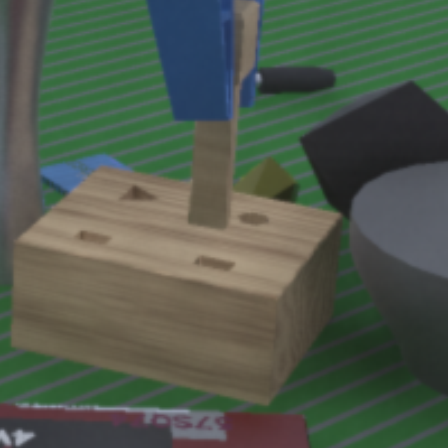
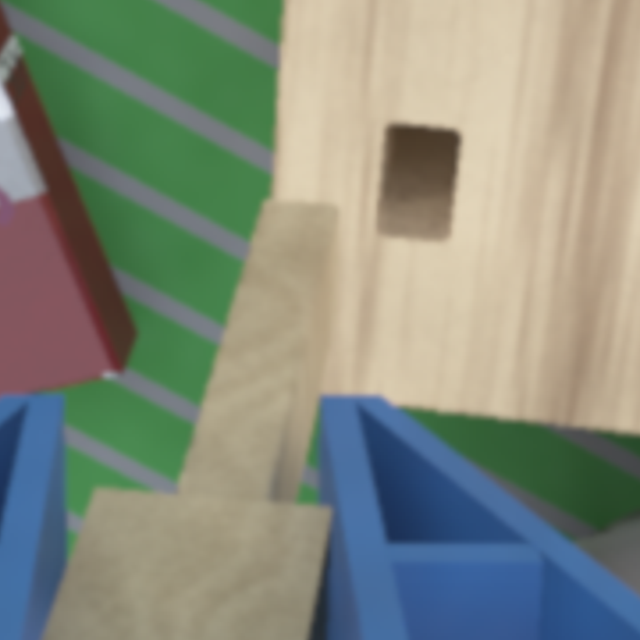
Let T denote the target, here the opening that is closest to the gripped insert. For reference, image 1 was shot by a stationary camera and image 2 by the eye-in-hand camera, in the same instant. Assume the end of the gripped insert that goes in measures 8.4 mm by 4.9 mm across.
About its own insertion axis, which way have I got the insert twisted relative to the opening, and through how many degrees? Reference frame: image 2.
Counterclockwise, through 3 degrees.
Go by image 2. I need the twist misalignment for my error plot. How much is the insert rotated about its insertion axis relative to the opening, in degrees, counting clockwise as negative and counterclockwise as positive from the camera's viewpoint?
3°
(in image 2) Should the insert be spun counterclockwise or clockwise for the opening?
Clockwise
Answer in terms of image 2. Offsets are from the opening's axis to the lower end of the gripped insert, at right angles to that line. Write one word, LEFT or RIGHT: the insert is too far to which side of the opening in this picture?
LEFT
